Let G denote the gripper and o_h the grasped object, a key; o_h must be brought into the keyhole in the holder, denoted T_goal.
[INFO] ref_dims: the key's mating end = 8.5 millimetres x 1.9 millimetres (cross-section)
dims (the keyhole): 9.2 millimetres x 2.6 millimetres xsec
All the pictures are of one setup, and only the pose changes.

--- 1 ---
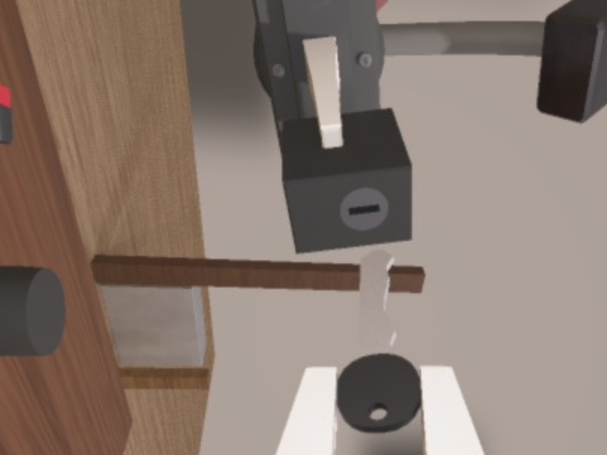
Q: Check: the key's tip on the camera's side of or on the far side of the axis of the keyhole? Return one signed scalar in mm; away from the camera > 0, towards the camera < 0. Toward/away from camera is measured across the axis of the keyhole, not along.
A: -1.8

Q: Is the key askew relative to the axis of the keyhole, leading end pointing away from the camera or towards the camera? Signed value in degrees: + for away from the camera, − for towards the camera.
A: -5.2

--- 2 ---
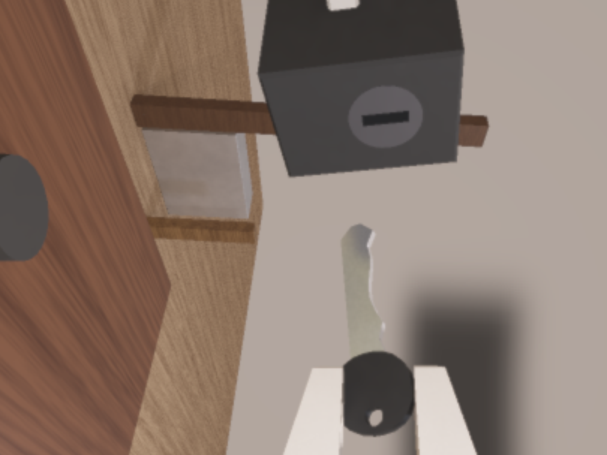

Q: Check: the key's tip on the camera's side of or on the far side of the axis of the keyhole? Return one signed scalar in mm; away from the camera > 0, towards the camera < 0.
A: 31.3

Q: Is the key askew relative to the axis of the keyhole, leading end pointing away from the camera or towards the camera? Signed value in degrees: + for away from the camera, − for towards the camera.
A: -5.7

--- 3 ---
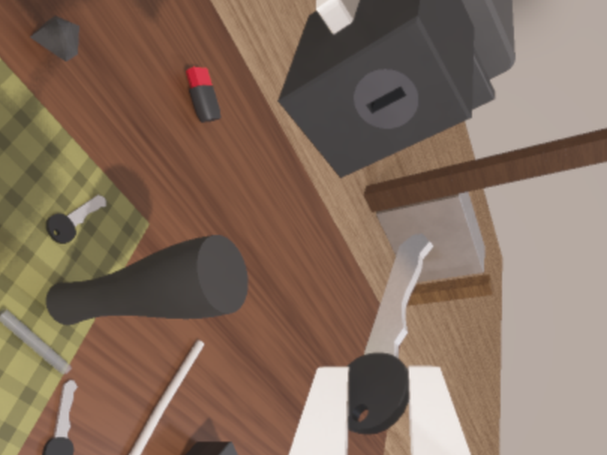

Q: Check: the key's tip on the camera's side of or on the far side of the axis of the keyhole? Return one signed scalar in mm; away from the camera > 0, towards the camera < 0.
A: 26.4

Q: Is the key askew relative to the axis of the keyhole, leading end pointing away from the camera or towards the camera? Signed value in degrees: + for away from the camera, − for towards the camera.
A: -7.1

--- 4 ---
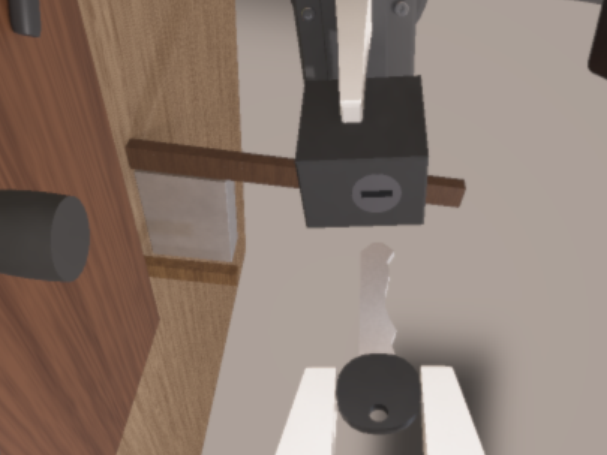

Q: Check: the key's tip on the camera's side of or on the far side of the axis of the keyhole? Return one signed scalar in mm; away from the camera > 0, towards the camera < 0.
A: -4.5

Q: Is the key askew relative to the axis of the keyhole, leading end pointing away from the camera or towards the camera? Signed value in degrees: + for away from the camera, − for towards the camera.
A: 0.0

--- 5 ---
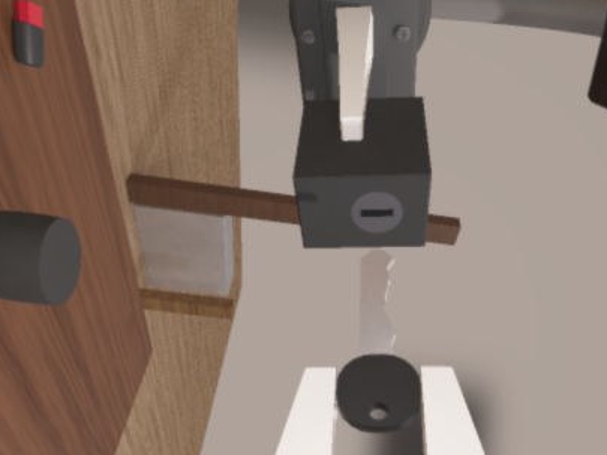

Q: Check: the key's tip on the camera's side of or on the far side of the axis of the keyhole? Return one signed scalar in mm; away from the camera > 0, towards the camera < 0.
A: 0.0

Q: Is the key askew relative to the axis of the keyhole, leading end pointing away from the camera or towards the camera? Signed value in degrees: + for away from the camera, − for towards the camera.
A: 0.0

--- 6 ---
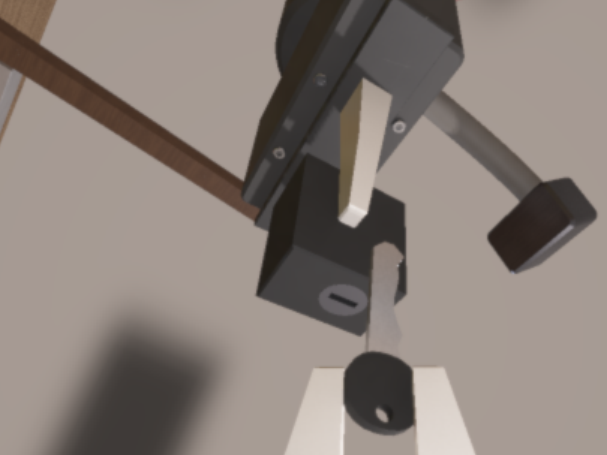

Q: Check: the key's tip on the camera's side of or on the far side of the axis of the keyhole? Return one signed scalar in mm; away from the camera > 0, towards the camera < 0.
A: -23.4

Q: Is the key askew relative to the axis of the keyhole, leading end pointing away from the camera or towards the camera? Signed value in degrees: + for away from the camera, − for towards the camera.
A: -1.5

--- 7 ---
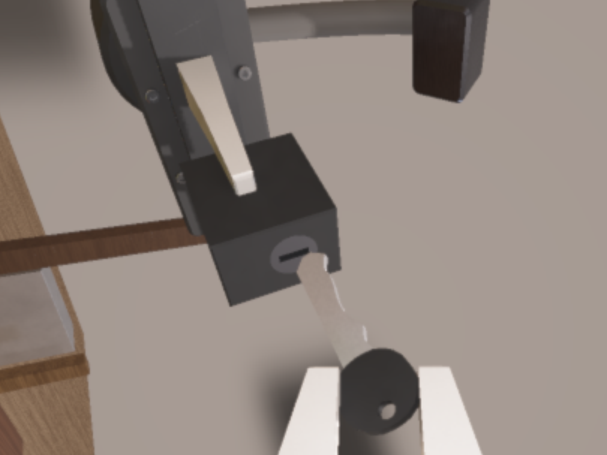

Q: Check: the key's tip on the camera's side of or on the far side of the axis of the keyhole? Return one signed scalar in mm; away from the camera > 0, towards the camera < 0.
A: -12.3

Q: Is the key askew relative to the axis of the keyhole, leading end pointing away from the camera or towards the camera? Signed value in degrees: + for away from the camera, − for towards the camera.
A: -0.9

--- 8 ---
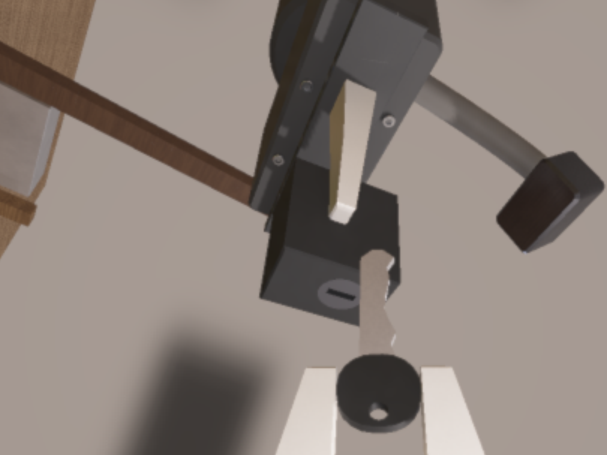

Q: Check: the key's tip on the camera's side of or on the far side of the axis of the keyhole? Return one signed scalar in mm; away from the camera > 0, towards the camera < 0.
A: -25.2

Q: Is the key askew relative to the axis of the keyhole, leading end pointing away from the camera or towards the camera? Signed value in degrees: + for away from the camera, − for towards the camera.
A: 2.6
